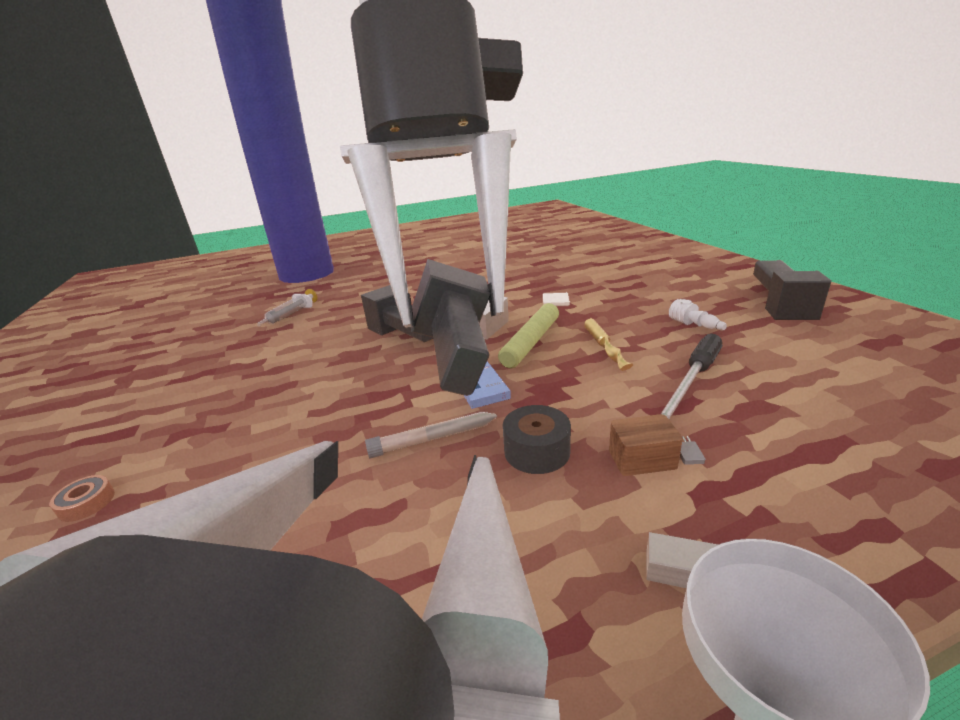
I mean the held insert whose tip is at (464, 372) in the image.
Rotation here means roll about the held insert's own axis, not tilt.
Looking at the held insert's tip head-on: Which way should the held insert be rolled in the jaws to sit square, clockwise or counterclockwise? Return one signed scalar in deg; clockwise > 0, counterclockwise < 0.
-25

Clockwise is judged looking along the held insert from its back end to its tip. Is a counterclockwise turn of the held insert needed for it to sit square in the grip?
no

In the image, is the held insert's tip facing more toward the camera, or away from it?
toward

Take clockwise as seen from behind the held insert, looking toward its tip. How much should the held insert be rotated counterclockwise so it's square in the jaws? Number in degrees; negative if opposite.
-25
